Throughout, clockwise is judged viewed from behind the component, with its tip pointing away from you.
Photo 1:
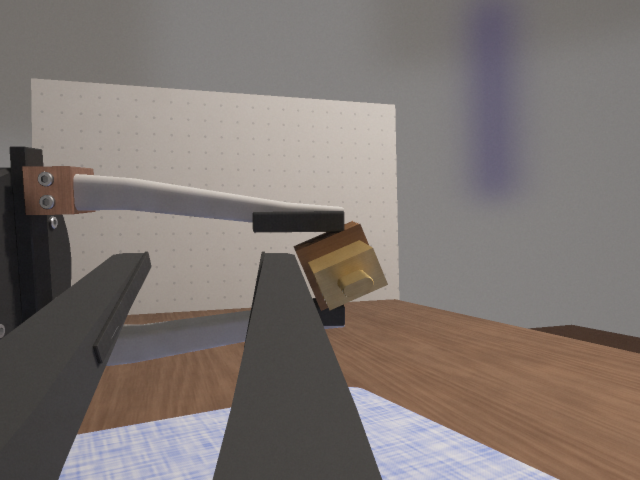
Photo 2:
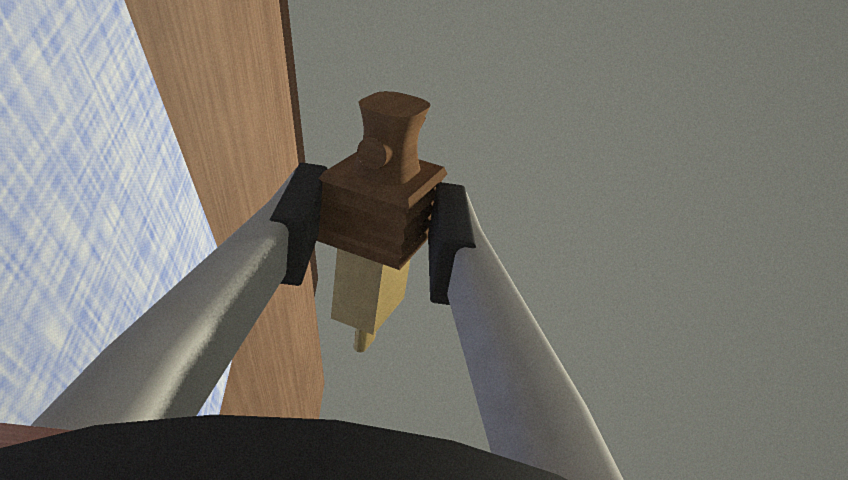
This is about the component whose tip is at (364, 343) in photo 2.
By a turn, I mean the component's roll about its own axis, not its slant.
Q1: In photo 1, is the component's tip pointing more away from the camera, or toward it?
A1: toward
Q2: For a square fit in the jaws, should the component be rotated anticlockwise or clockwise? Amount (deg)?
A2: 22 deg anticlockwise
